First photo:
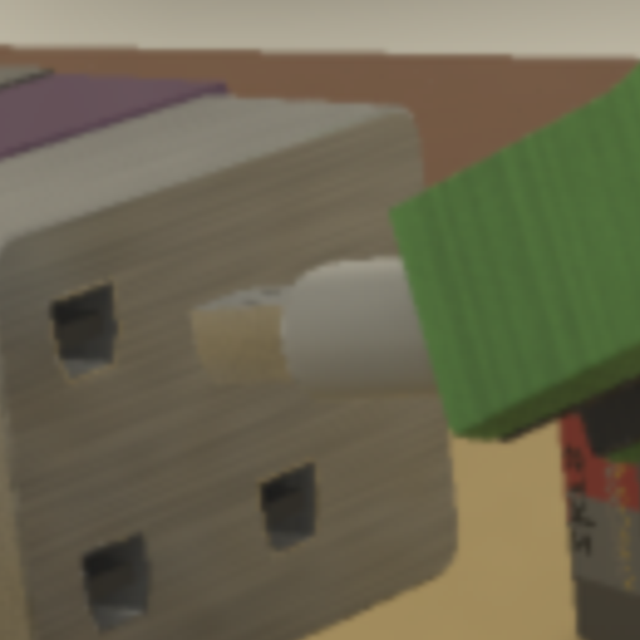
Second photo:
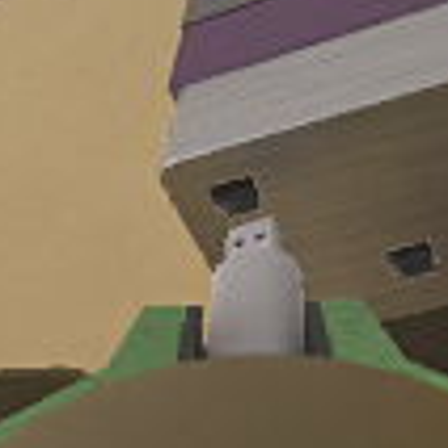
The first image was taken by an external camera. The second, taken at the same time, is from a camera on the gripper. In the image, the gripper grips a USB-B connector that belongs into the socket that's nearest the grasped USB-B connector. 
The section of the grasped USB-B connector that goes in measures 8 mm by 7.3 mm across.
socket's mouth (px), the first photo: (86,332)
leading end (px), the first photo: (220,339)
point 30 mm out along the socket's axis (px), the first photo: (331,357)
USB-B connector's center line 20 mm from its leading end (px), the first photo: (397,327)
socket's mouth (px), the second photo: (236,197)
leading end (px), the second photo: (257,239)
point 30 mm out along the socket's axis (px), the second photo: (220,313)
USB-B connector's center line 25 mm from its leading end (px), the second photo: (256,329)
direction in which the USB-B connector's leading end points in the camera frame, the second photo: [0.02, -0.53, 0.85]
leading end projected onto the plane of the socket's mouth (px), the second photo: (262,194)
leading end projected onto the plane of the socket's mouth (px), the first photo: (121,328)
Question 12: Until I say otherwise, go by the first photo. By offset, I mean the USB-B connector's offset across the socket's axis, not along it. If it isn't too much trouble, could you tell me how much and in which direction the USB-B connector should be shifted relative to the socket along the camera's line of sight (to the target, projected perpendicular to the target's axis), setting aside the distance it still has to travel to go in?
5 mm toward the camera
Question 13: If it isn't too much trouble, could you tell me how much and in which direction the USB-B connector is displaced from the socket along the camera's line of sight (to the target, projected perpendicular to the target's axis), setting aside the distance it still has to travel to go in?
5 mm away from the camera
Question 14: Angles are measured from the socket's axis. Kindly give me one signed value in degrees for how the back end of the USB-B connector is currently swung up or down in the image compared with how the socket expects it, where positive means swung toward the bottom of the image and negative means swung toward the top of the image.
-8°
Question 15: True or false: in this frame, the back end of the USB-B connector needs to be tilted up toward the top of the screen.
False
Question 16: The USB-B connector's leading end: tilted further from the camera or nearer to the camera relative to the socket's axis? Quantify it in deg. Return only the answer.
nearer, 4°
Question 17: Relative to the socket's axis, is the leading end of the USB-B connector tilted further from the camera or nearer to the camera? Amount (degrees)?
nearer, 4°
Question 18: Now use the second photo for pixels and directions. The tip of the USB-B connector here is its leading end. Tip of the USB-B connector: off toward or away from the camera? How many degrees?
Away, 8°
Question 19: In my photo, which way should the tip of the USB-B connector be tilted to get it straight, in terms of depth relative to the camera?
Toward the camera
